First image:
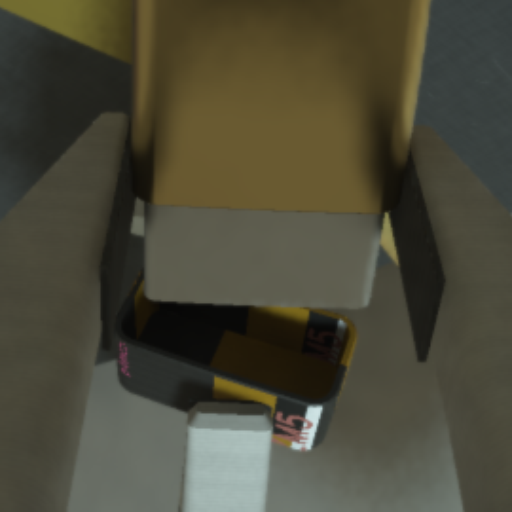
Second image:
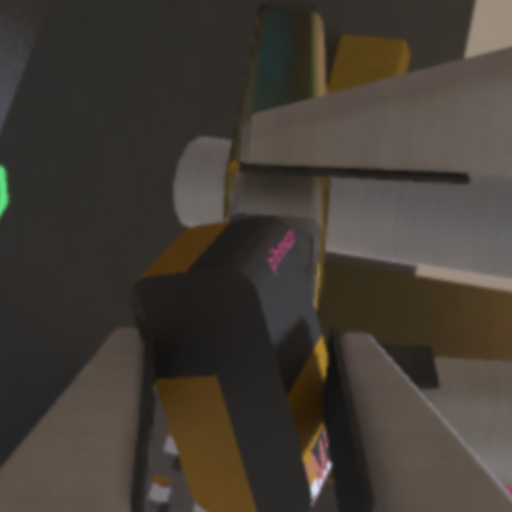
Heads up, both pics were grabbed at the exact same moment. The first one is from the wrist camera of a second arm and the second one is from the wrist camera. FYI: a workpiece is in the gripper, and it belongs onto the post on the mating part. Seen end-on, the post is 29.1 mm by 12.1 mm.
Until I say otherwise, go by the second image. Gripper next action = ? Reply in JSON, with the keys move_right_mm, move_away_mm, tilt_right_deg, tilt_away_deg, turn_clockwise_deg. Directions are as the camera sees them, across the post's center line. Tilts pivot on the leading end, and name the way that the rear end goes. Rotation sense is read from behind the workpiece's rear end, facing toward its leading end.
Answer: {"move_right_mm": 0.2, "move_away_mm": 2.2, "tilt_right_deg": 15, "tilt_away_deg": -1, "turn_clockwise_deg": 18}

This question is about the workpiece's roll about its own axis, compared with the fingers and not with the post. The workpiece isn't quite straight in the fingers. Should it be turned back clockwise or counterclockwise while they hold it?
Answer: It should be turned back clockwise, 18 degrees.
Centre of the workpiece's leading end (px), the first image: [235, 330]
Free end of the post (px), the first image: [257, 275]
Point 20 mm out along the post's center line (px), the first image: [246, 378]
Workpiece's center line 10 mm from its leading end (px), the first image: [232, 364]
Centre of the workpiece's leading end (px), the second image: [264, 340]
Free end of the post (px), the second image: [267, 315]
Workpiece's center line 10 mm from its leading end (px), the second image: [236, 381]
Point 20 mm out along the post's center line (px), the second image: [259, 398]
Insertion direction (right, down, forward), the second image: [0.16, -0.37, 0.92]
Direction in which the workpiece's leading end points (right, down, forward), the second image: [0.42, -0.34, 0.84]
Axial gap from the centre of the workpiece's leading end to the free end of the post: 10.3 mm
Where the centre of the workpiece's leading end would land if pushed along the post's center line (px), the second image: [267, 300]
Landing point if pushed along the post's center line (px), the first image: [240, 274]

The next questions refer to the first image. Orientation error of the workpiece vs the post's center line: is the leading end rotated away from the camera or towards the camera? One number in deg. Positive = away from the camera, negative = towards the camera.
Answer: -15

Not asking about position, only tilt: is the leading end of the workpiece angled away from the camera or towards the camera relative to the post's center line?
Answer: Towards
